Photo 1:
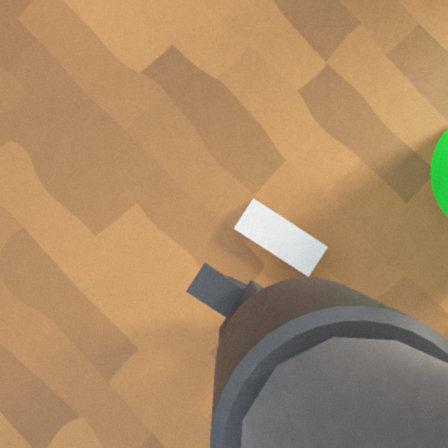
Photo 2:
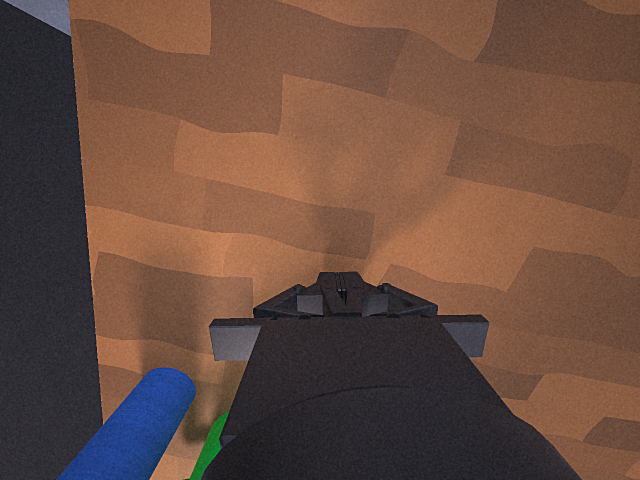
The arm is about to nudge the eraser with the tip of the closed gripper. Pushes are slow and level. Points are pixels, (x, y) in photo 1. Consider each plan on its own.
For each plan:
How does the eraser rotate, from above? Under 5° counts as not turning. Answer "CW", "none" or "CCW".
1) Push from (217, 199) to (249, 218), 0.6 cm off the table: none
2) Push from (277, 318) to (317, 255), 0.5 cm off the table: CCW
